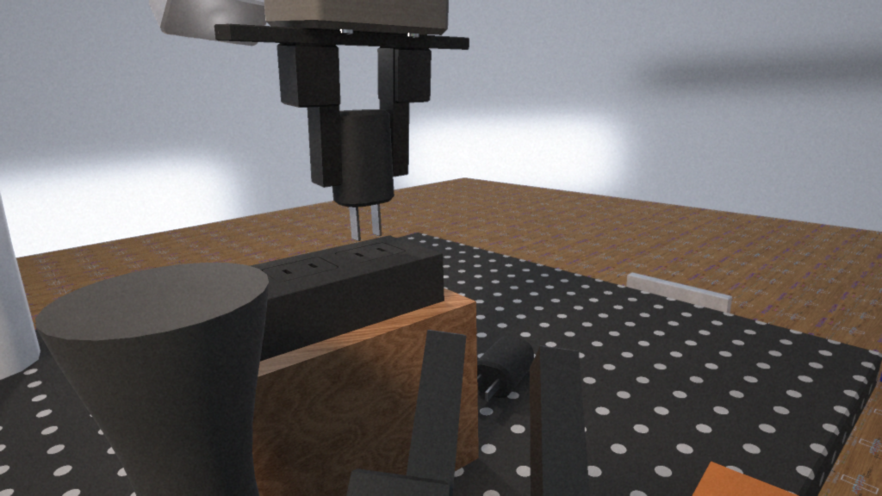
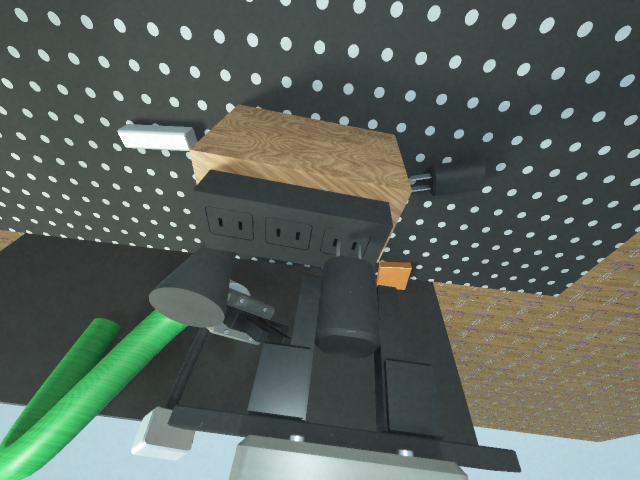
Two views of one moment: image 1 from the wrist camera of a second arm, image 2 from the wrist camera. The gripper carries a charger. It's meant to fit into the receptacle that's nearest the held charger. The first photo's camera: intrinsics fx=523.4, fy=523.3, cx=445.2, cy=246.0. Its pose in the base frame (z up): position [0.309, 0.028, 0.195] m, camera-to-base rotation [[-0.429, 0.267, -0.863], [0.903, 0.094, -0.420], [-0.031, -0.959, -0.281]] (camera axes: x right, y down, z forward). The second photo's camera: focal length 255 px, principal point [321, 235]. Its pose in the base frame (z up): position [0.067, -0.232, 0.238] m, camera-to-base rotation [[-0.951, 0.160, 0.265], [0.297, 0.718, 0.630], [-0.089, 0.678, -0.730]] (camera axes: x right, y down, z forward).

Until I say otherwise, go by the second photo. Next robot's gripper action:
Roll the charger 2.6° clockwise, as seen from its tail end. Move the charger 2.5 mm left and 4.6 mm away from the camera. Then push it straight in.
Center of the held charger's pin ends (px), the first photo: [367, 237]
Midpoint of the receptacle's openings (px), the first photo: [370, 252]
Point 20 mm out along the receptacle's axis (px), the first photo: [367, 213]
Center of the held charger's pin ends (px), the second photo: [348, 246]
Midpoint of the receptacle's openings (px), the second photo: [344, 244]
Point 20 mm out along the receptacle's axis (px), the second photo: [343, 267]
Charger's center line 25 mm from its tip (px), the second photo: [347, 278]
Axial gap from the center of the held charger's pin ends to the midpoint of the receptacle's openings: 6.4 mm
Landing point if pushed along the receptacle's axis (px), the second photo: [348, 239]
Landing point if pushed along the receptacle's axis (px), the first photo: [367, 249]
